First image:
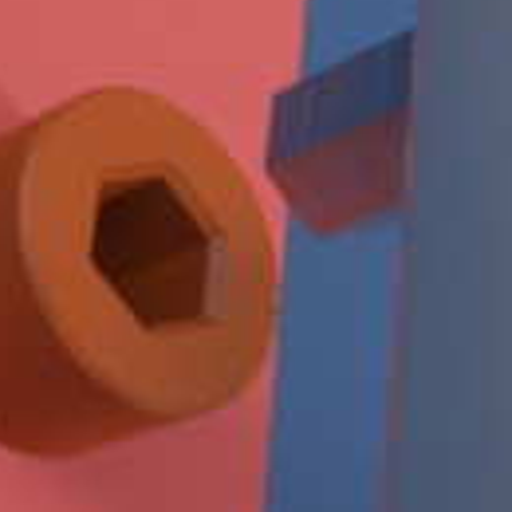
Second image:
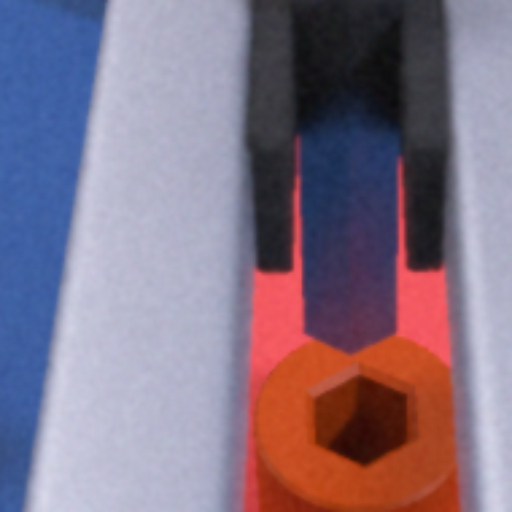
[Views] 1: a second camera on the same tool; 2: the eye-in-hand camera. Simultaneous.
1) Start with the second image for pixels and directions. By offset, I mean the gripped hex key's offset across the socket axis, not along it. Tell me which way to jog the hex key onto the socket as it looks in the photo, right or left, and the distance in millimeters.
Right, 0.9 millimeters

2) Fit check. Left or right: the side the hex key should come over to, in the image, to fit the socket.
Right

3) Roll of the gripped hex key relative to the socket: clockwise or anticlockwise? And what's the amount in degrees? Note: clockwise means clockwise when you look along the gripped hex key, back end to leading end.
Clockwise, 2°
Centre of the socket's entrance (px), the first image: [160, 246]
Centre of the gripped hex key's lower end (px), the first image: [314, 167]
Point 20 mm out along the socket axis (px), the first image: [451, 121]
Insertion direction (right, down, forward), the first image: [-0.76, 0.38, 0.53]
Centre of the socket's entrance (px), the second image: [361, 413]
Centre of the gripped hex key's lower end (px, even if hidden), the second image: [350, 316]
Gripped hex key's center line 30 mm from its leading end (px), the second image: [347, 24]
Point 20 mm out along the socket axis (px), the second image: [361, 247]
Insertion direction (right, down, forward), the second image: [0.01, 0.81, 0.58]
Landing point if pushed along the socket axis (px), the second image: [351, 413]
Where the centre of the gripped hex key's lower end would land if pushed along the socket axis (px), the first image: [147, 239]
